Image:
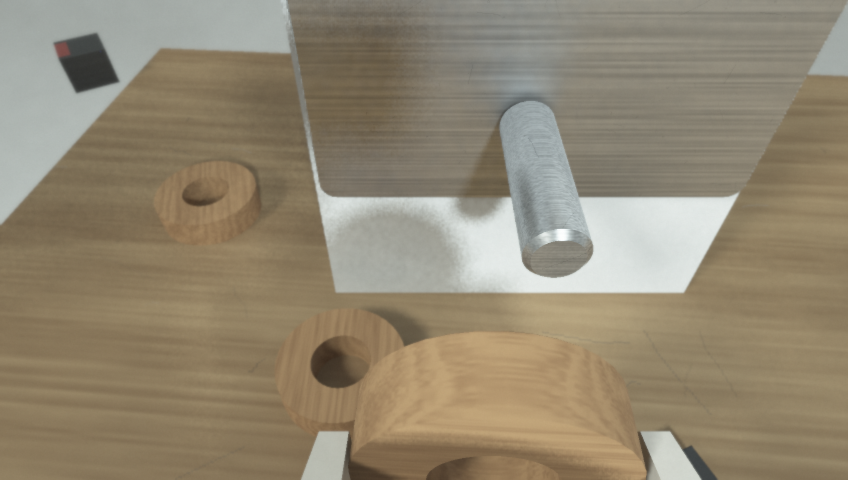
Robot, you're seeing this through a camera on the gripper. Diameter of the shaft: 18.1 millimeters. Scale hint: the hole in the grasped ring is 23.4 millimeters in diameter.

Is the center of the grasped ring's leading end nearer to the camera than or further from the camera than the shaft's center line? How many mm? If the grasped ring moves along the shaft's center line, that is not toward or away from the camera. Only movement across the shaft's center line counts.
Nearer, 8.7 mm

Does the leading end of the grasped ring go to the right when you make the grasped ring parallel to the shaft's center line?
No

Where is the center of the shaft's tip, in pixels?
[558, 259]

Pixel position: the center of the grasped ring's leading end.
[490, 404]

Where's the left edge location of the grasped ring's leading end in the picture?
[366, 412]

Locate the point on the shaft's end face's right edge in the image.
[587, 255]

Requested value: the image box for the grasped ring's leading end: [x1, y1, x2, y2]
[359, 329, 626, 457]

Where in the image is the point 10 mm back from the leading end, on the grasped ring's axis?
[492, 456]

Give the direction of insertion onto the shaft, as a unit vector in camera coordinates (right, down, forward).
[0.00, -0.72, 0.70]

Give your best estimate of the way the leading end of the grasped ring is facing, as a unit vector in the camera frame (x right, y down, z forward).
[0.05, -0.72, 0.69]

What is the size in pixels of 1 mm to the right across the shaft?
4.1

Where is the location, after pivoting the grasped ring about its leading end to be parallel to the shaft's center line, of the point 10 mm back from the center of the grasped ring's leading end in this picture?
[495, 456]

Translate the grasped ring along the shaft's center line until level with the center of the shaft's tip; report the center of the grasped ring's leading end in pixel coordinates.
[475, 249]
